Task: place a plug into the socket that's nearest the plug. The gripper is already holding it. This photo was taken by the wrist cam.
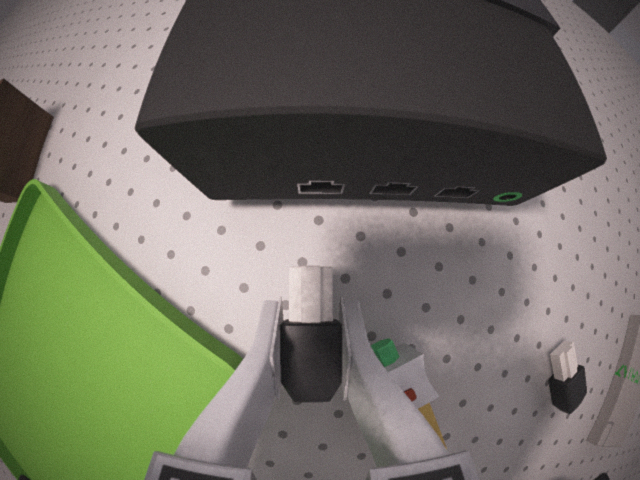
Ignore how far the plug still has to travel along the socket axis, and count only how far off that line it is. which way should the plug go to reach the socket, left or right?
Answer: right
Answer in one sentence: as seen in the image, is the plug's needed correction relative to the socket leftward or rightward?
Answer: Its needed correction is rightward.
